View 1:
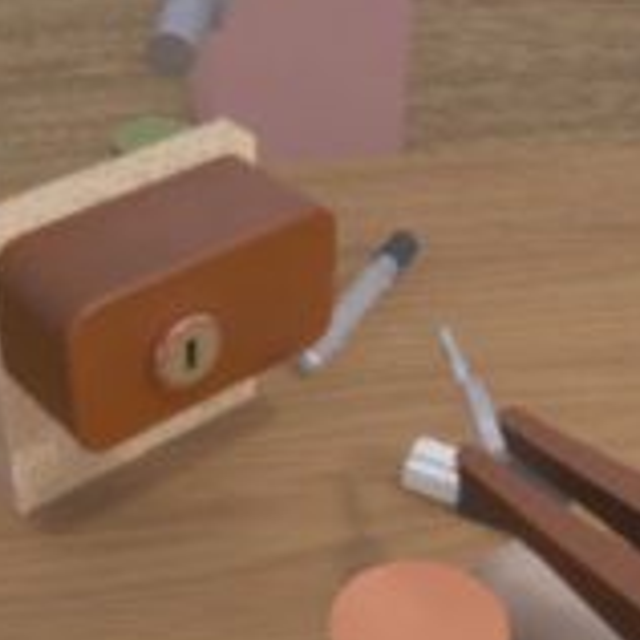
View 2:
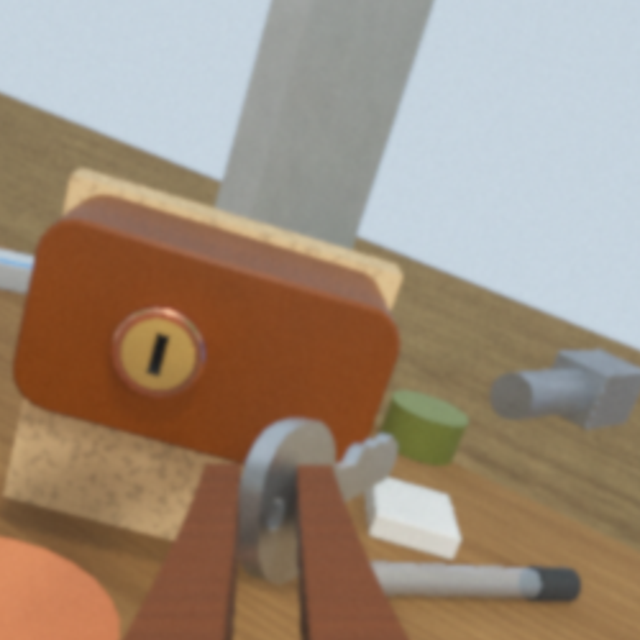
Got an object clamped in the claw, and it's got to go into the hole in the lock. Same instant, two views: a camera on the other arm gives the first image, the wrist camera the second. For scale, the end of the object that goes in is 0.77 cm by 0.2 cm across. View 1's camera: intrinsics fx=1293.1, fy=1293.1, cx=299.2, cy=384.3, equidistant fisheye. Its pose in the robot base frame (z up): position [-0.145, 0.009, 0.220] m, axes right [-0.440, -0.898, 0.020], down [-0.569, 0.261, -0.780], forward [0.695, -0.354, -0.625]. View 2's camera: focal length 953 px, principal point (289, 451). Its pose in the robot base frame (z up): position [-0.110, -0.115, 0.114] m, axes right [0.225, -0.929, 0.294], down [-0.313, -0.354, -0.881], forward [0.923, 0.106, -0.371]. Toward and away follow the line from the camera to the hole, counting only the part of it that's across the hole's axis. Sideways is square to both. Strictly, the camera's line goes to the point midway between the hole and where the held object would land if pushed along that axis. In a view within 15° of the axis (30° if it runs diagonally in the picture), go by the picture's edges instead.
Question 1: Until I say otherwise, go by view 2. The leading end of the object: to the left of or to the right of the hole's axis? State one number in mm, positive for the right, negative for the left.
40.4
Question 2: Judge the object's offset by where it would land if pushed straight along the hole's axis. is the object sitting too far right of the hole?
yes
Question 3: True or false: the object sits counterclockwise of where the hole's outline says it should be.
True.
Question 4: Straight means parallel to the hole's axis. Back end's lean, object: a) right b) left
b
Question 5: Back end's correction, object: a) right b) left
a
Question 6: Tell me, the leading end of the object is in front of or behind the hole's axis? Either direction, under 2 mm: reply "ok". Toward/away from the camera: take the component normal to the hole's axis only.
behind
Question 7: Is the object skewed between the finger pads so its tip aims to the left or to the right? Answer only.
right
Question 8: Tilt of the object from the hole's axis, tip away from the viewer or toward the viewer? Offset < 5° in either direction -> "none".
away
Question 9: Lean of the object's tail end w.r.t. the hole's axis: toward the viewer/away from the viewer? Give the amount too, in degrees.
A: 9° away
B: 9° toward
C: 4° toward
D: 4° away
B
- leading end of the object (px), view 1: (442, 330)
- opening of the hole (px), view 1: (191, 354)
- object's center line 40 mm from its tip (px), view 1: (495, 458)
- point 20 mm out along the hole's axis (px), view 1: (251, 402)
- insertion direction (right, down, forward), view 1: [-0.65, -0.49, 0.58]
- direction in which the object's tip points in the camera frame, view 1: [-0.16, -0.62, 0.77]
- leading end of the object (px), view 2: (391, 450)
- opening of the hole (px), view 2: (158, 354)
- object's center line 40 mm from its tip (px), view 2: (263, 512)
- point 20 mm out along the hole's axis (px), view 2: (144, 390)
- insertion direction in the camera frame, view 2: [-0.01, -0.39, 0.92]
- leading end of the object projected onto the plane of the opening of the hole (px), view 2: (371, 382)
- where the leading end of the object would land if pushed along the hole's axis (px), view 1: (336, 262)
